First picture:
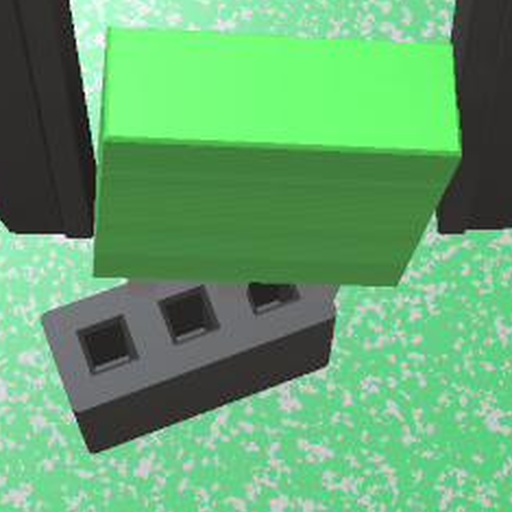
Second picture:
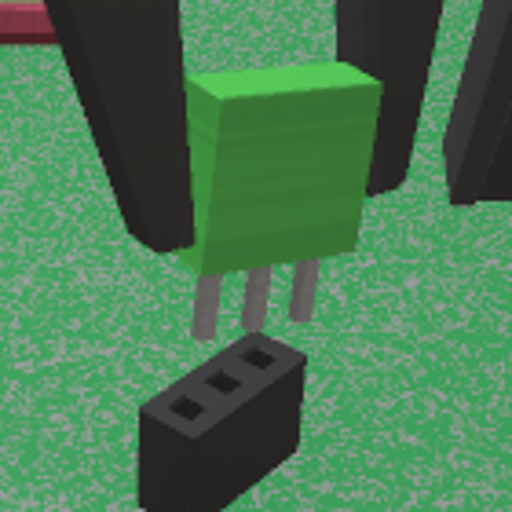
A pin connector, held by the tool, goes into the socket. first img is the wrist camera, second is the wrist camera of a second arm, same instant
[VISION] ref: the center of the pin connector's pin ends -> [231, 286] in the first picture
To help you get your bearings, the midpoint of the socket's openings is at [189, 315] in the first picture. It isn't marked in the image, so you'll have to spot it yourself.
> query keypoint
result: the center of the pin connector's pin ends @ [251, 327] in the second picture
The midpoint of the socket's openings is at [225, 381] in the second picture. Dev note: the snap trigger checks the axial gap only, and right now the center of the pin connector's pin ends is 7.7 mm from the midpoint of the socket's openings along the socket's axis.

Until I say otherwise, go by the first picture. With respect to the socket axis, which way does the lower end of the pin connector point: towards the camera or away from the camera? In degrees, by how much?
3.3° towards
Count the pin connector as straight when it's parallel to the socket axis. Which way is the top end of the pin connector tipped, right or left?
It's tipped right.
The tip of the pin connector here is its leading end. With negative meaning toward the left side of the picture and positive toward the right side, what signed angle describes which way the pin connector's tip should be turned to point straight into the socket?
+6.8°
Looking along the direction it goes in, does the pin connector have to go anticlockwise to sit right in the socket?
Yes
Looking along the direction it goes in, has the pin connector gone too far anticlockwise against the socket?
No
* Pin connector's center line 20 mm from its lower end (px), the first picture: [257, 190]
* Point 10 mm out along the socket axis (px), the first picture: [185, 280]
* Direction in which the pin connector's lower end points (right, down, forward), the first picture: [-0.14, 0.40, 0.90]
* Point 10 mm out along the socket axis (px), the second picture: [229, 321]
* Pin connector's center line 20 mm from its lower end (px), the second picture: [269, 195]
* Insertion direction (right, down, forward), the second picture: [-0.03, 0.87, 0.50]
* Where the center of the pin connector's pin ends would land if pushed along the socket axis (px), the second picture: [248, 372]
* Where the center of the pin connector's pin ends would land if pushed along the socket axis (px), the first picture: [231, 312]
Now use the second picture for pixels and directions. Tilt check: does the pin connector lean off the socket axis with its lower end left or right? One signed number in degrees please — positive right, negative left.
-3.4
